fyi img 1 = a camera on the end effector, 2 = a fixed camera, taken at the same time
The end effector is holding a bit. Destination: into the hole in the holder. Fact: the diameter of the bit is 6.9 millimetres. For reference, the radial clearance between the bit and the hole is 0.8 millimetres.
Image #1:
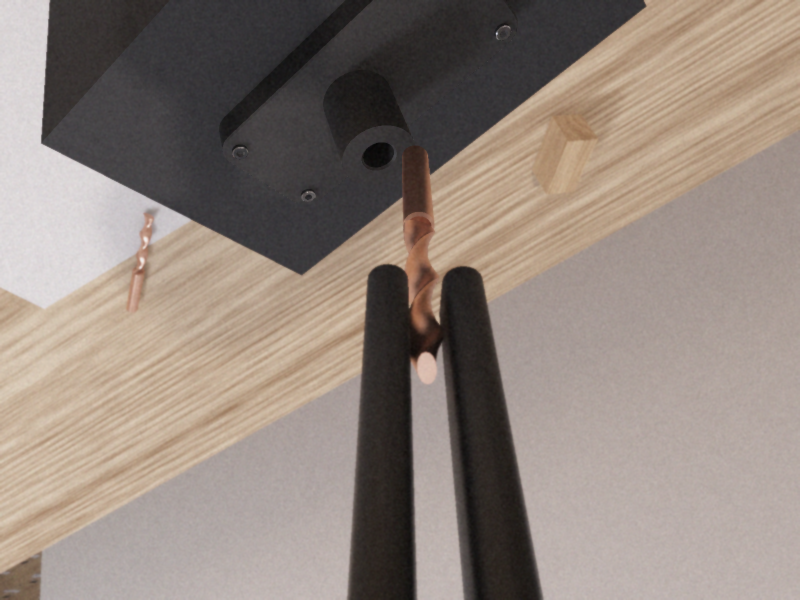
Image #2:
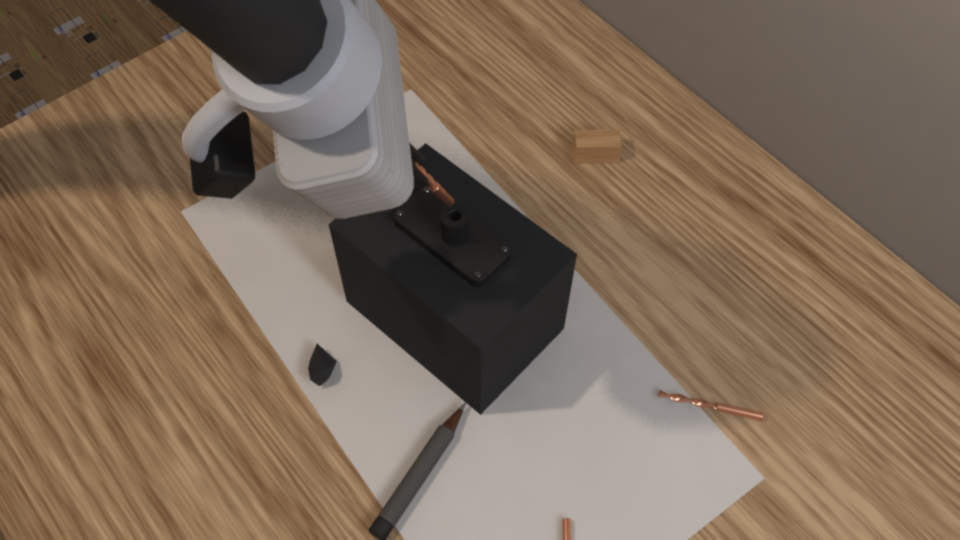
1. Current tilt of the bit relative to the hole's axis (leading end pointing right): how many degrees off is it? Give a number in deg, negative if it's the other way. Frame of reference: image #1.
9
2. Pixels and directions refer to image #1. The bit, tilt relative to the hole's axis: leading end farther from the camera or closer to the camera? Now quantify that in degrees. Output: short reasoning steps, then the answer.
If it were straight, the bit would be seen about 45° from end-on
It's seen about 24° from end-on
Its rear end leans 45 - 24 = 21° closer to the camera, so its leading end points farther from the camera
Answer: Farther, 21°
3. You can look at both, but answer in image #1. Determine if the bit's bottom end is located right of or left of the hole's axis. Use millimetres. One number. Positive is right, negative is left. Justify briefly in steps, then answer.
Leading end at (414, 156), hole at (379, 156)
Gap along the axis ≈ 5.1 mm
Pushed straight in, it lands at (409, 144)
Its miss has a component of 32.6 px right
Scale that way ≈ 3.74 px/mm
Offset = 32.6 / 3.74 = 8.7 mm
Answer: 8.7
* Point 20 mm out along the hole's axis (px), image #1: (399, 208)
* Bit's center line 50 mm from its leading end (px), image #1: (420, 258)
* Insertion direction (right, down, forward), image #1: [-0.28, -0.77, 0.57]
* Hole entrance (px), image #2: (454, 215)
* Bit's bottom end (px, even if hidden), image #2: (449, 202)
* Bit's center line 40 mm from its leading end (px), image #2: (432, 184)
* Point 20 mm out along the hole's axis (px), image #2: (454, 198)
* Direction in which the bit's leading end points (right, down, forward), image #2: [0.25, 0.22, 0.94]
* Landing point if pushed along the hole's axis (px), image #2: (449, 206)
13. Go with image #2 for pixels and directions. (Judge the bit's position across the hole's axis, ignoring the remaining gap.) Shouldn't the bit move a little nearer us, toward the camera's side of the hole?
Yes
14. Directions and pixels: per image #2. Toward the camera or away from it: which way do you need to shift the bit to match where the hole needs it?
Toward
